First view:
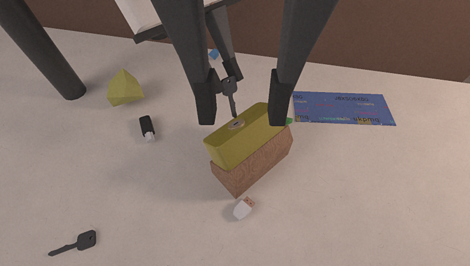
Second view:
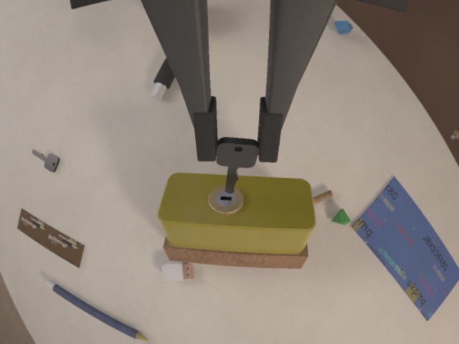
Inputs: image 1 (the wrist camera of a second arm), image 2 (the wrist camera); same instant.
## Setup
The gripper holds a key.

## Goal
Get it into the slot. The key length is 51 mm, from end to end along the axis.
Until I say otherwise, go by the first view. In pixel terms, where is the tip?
(235, 117)
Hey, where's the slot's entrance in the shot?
(235, 123)
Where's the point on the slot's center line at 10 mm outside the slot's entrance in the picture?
(232, 116)
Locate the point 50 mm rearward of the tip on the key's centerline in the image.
(227, 78)
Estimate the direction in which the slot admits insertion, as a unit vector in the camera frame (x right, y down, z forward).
[0.37, 0.82, 0.44]
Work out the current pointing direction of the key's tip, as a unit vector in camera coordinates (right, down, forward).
[0.17, 0.82, 0.54]
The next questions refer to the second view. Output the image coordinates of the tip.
(229, 191)
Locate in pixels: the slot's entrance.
(225, 198)
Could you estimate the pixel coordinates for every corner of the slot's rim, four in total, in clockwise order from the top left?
(220, 196), (231, 196), (231, 200), (220, 200)
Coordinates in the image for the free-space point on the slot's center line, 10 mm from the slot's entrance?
(225, 188)
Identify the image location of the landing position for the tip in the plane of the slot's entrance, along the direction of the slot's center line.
(230, 198)
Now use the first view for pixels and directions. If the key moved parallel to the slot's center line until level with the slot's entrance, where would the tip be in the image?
(237, 122)
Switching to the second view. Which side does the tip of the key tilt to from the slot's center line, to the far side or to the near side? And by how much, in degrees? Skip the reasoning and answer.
Far side, 12°
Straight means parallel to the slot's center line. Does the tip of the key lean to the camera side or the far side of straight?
It leans to the far side, by 12°.
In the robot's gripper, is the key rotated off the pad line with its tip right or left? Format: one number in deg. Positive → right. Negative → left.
-6
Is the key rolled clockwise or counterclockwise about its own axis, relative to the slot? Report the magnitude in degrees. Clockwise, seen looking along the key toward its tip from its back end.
Hard to tell from this view: probably between 16° clockwise and 12° counterclockwise. A closer look or another angle would help.
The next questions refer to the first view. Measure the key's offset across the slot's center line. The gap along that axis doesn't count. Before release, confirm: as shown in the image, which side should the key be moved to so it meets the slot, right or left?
Left
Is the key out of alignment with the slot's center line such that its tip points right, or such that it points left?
Left
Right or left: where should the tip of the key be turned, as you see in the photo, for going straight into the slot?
right
